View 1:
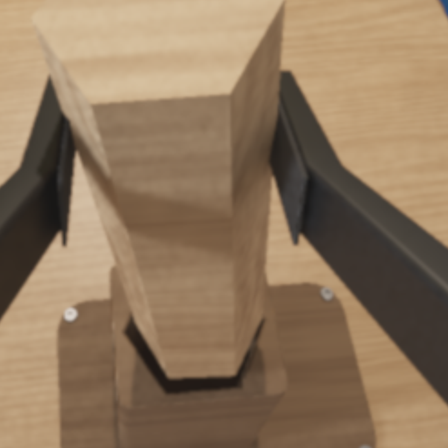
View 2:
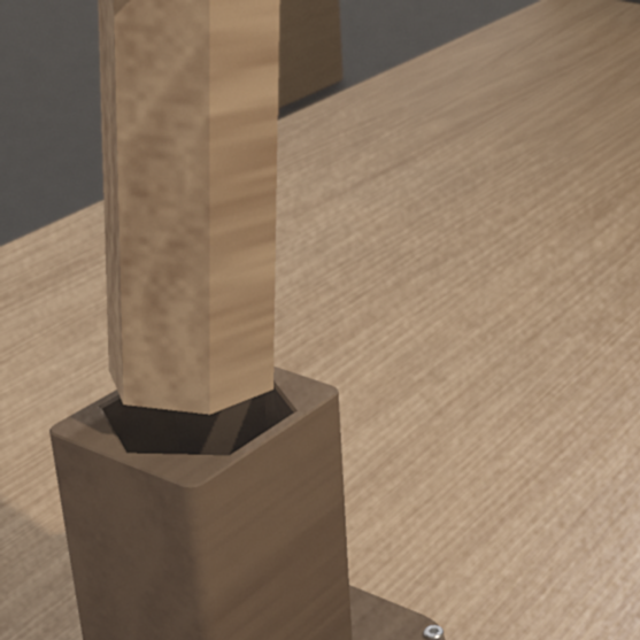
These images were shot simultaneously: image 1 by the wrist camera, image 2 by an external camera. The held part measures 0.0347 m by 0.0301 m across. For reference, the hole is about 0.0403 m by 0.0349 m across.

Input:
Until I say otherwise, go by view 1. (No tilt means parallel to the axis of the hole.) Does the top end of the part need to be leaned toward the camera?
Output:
No
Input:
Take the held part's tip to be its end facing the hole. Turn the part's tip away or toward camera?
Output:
toward
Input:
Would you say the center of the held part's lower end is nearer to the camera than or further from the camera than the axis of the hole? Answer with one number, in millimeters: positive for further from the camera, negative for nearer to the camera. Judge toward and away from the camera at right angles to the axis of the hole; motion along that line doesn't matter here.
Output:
-1
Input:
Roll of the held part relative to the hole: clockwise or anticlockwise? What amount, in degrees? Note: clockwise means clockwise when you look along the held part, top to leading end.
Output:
5° clockwise
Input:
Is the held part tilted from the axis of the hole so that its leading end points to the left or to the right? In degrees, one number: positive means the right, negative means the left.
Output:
7
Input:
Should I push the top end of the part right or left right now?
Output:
Right
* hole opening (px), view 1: (194, 325)
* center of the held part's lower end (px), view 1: (198, 319)
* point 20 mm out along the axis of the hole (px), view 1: (200, 300)
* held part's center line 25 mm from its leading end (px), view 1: (194, 286)
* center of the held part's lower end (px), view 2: (190, 379)
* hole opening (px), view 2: (197, 408)
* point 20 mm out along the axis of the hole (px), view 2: (188, 323)
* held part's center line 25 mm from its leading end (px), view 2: (190, 266)
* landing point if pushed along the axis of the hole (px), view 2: (194, 408)
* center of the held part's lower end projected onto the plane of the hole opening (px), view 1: (196, 328)
